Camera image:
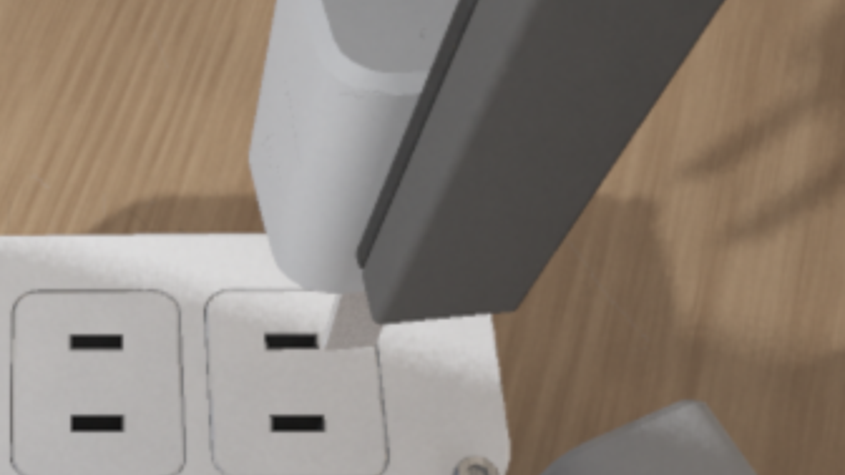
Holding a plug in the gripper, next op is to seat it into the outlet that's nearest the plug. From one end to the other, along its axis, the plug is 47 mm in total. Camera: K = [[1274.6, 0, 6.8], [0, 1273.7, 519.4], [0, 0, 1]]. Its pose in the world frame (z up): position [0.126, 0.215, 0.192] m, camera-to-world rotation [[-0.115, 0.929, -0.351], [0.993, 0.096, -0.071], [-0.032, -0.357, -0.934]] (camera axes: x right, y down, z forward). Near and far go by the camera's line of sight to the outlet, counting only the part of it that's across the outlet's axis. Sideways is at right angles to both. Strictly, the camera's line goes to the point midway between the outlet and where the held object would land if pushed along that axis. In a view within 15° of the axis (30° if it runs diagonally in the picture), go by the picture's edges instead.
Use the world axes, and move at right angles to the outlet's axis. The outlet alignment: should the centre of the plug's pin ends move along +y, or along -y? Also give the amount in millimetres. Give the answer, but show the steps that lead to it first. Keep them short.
Move right ≈ -1.3 mm, along [0.29, 0.96, 0.00]
Move farther from the camera ≈ -0.5 mm, along [-0.96, 0.29, 0.00]
y: -1.3 × 0.96 + -0.5 × 0.29 = -1.4 mm
Answer: 1.4 mm -y
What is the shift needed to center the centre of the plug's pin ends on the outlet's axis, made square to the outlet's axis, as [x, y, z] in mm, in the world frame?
[0.1, -1.4, 0.0]
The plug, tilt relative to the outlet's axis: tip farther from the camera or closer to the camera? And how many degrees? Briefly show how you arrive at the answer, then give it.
If it were straight, the plug would be seen about 33° from end-on
It's seen about 40° from end-on
Its tail end leans 40 - 33 = 7° farther from the camera, so its tip points closer to the camera
Answer: 7° closer
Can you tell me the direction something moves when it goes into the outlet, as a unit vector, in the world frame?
[0.00, 0.00, -1.00]
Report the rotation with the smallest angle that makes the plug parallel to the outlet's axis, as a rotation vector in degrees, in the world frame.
[-1, 8, 0]
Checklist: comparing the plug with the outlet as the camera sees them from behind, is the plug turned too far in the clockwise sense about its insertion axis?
No
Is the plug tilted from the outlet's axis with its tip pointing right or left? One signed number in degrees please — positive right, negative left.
3
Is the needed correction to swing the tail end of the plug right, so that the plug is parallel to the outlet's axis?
Yes
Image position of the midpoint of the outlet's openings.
[294, 381]
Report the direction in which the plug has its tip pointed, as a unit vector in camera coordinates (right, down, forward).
[0.04, 0.48, 0.88]
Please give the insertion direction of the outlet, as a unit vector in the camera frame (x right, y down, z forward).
[0.03, 0.36, 0.93]
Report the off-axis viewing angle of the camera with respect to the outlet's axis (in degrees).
29
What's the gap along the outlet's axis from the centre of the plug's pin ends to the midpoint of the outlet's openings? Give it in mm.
21.1 mm
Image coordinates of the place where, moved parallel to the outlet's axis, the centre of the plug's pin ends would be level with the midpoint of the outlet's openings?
[304, 382]
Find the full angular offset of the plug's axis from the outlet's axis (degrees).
8
